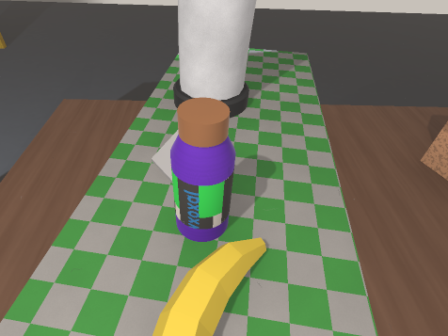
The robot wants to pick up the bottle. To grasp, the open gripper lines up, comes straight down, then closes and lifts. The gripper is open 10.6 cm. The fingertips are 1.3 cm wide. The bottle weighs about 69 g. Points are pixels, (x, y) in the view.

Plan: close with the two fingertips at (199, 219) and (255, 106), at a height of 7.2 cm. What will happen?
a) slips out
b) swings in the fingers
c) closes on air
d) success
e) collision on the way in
a
